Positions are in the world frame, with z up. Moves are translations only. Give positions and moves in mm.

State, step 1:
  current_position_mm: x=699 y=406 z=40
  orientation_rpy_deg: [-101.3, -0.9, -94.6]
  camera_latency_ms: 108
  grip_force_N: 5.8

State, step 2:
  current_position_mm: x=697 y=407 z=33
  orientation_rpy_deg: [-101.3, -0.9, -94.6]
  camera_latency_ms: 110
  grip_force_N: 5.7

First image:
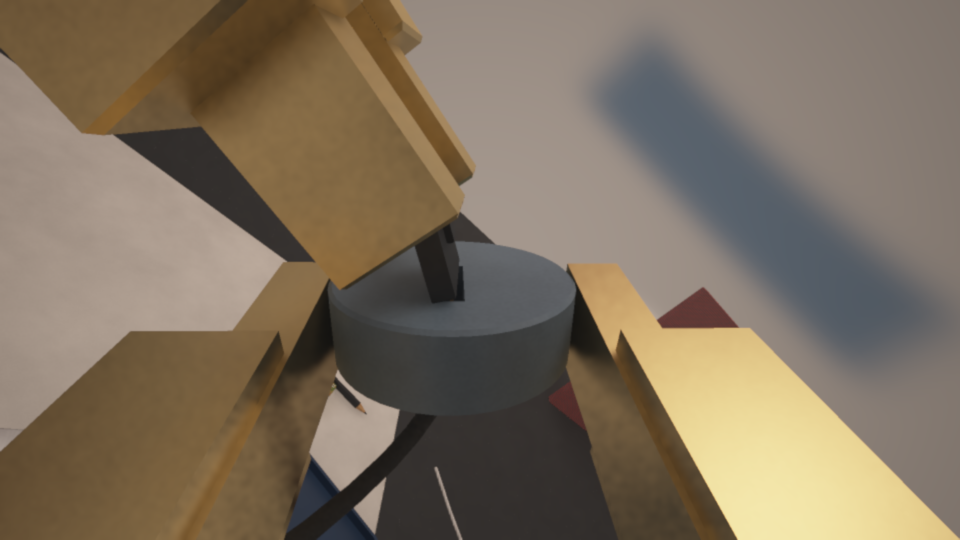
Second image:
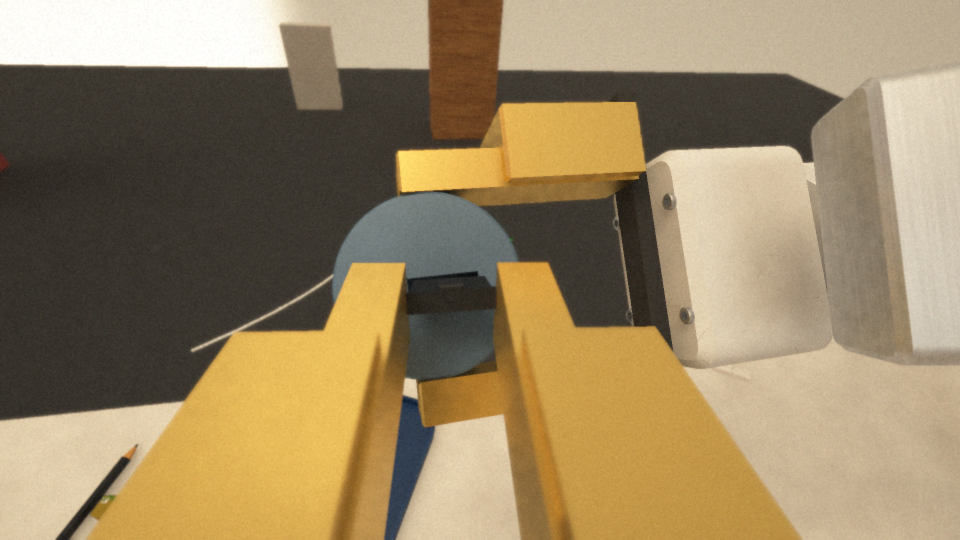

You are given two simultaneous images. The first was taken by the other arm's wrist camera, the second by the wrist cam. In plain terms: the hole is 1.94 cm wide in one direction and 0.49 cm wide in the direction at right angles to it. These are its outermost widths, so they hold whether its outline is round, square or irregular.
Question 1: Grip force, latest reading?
5.7 N
